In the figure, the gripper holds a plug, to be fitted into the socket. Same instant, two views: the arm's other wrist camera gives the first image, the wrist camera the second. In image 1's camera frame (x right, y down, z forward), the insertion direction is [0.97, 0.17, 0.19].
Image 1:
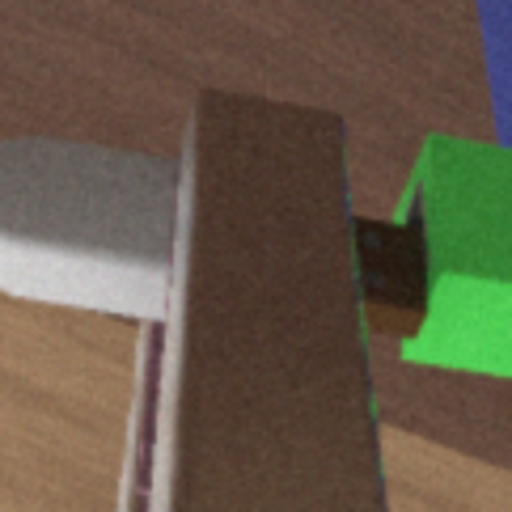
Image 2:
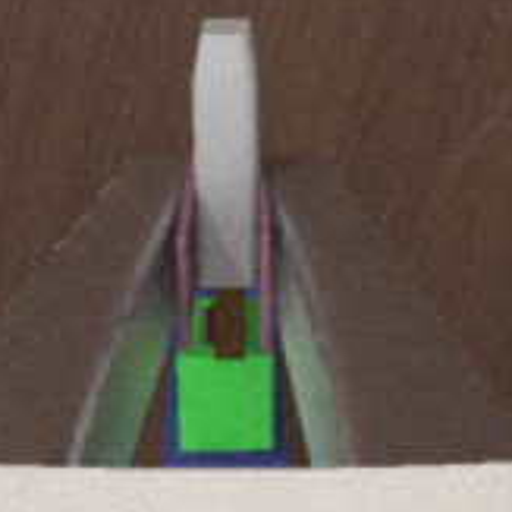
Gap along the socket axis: 0.2 mm
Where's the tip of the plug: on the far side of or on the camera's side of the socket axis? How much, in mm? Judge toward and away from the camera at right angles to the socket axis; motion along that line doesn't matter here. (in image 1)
5.3 mm to the camera's side
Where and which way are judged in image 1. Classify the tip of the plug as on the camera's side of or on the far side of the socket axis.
Camera's side
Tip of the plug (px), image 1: [420, 283]
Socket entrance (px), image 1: [416, 243]
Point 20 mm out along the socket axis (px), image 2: [222, 200]
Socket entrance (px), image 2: [224, 325]
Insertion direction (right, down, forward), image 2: [0.01, 0.97, 0.25]
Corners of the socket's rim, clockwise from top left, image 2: [207, 308], [240, 308], [242, 343], [206, 343]
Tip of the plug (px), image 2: [229, 343]
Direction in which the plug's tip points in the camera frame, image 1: [0.97, 0.17, 0.19]
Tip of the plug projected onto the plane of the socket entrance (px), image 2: [229, 344]
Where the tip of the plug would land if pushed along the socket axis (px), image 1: [421, 283]
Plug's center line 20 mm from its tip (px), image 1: [230, 250]
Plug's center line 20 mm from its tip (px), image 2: [228, 214]
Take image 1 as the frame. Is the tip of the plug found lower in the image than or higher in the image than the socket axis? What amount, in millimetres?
4.0 mm lower
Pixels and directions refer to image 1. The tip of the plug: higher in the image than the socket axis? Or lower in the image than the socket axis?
Lower
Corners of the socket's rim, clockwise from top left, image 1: [419, 185], [427, 270], [411, 303], [405, 218]
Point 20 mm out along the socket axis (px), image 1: [232, 210]
